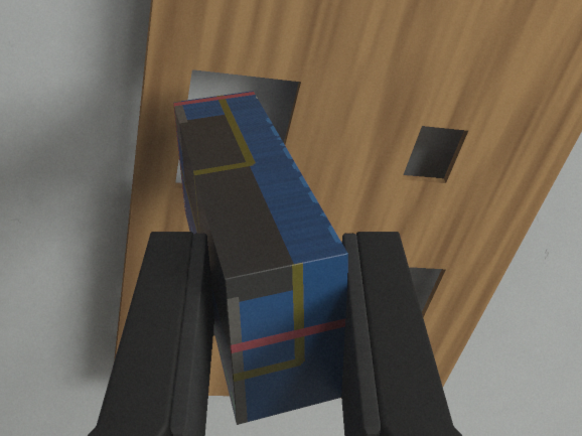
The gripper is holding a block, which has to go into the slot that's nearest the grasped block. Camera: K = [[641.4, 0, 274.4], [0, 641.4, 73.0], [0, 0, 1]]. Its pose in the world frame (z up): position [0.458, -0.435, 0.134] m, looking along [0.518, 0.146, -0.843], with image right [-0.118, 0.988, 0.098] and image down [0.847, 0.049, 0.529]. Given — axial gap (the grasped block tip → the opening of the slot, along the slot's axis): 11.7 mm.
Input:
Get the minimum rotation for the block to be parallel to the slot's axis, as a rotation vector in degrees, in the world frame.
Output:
[8, 10, 0]
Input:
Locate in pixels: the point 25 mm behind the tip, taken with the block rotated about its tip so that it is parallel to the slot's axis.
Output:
[221, 239]
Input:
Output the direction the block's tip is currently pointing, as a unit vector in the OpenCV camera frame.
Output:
[-0.26, -0.37, 0.89]
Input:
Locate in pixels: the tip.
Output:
[218, 151]
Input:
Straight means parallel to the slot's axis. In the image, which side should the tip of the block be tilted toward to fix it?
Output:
Right
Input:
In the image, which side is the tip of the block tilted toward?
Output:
Left
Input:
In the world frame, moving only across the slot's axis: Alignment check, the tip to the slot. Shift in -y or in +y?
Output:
+y
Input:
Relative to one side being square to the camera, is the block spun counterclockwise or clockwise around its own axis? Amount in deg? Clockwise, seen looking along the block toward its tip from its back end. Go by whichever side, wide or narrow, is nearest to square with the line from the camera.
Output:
clockwise, 14 deg
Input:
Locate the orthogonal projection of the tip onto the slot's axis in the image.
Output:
[237, 170]
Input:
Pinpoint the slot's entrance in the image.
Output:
[235, 137]
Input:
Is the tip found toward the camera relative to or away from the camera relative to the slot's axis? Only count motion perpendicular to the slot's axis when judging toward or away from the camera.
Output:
toward
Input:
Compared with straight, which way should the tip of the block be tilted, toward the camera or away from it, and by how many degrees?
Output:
Toward the camera, 9°
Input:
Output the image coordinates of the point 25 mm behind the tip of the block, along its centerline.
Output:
[243, 219]
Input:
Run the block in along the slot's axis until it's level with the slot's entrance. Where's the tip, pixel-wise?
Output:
[216, 119]
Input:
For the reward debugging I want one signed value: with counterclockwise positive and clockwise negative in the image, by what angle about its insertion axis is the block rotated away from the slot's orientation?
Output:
11°
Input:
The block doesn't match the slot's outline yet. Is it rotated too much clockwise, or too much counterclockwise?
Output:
It's rotated too much counterclockwise.
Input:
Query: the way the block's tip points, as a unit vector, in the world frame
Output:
[0.18, -0.15, -0.97]
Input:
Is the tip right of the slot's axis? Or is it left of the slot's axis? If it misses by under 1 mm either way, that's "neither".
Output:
left
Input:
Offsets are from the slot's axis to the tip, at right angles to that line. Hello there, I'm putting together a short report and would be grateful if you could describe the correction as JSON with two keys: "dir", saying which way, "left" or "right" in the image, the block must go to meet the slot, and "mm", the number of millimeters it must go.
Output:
{"dir": "right", "mm": 4.0}
